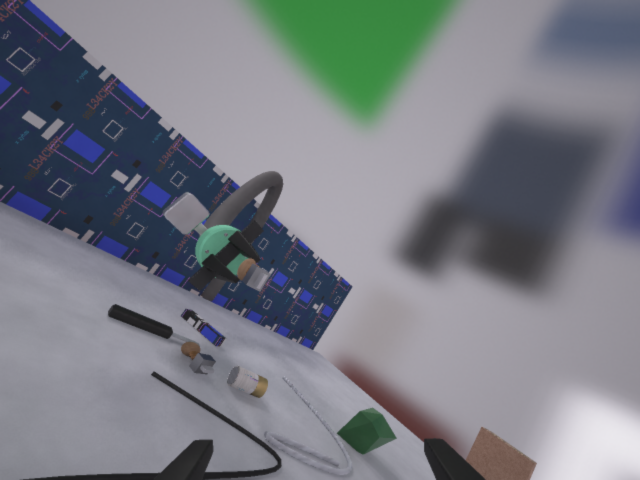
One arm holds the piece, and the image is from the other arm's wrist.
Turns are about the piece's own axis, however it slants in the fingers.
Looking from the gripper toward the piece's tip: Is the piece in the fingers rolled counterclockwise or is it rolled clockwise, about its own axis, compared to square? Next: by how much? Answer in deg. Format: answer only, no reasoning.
clockwise, 16.0°
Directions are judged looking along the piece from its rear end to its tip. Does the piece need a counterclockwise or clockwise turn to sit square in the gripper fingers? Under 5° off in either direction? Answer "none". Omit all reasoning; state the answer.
counterclockwise
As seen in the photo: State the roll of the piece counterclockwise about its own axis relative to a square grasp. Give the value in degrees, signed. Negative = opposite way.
16.0
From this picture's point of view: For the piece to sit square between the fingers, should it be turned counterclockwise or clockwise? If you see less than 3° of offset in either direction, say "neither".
clockwise
